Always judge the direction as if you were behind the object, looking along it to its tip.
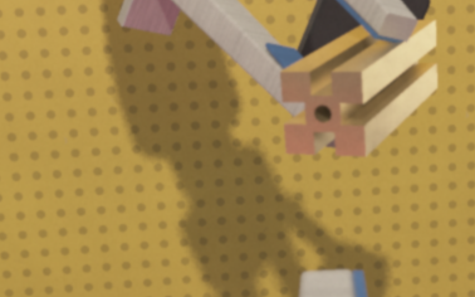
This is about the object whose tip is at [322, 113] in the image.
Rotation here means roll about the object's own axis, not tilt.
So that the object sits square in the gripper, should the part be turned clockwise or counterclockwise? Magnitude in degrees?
Counterclockwise, 29 degrees
